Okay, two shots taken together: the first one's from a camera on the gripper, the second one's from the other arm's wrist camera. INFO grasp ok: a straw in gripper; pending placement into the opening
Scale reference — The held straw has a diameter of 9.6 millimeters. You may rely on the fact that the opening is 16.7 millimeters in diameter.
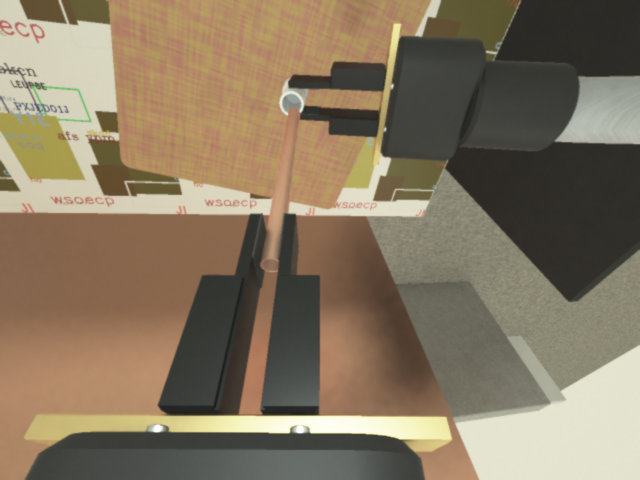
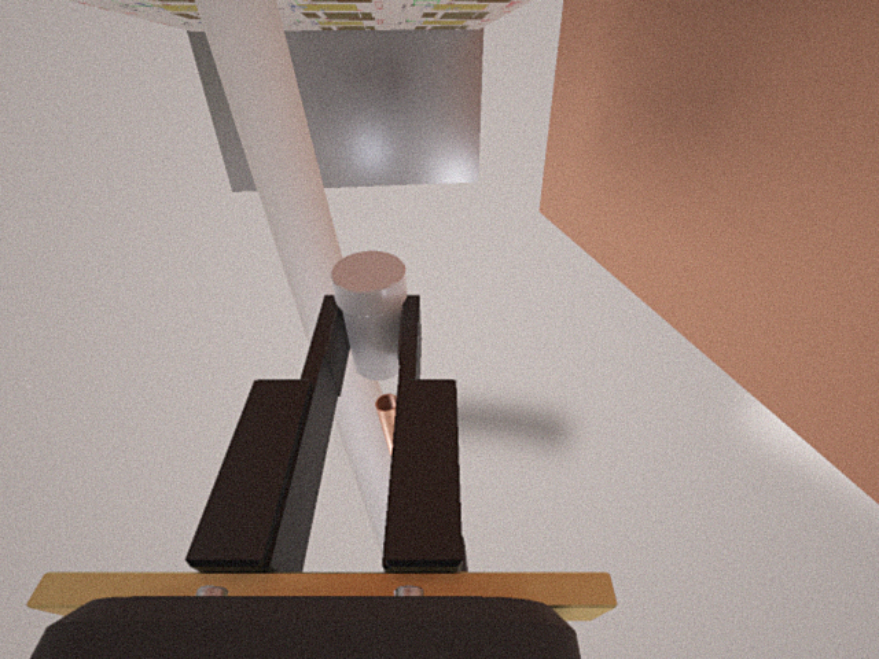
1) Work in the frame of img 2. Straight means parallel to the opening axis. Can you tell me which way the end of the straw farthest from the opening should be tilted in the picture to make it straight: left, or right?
Left
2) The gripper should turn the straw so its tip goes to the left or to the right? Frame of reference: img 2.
So the tip goes to the right.
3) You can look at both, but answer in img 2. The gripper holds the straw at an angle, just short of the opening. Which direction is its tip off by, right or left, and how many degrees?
Left, 5 degrees
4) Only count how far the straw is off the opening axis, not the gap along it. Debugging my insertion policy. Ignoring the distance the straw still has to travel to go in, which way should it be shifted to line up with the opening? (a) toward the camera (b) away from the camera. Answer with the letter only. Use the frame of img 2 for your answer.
b
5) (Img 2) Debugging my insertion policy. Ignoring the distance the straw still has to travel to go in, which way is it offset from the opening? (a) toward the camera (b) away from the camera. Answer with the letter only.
a
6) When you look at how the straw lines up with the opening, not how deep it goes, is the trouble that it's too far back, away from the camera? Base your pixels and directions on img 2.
No
